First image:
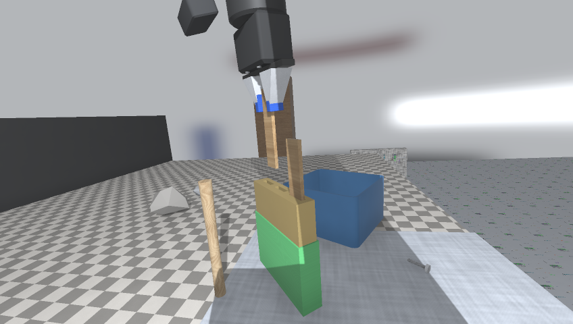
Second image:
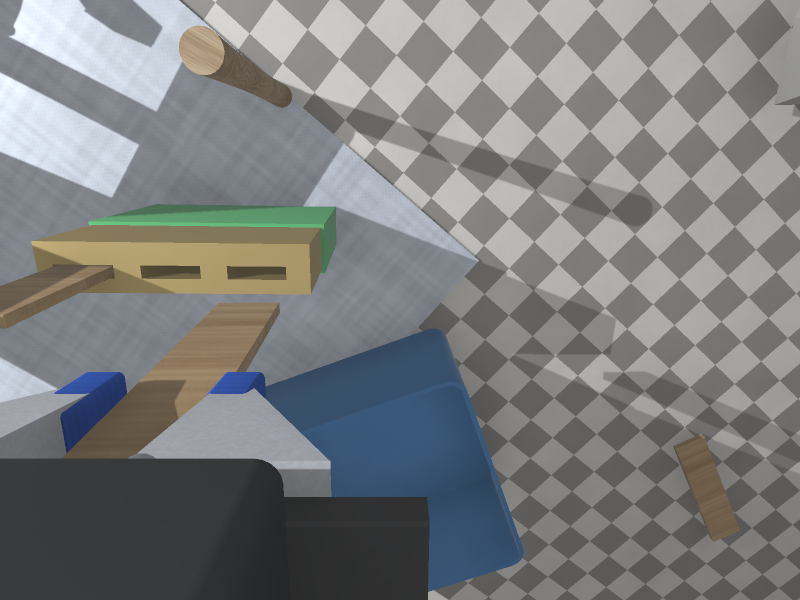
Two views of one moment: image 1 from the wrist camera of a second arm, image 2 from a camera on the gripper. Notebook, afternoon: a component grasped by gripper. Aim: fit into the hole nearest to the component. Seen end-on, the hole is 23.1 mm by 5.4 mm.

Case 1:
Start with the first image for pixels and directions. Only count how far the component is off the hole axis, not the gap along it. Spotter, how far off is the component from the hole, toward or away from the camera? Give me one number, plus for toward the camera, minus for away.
-4 mm

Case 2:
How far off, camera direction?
4 mm too far from the camera.

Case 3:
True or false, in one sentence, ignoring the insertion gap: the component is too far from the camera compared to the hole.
True, it is too far from the camera.

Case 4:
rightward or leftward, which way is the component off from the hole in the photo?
rightward

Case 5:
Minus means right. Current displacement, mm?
-7 mm
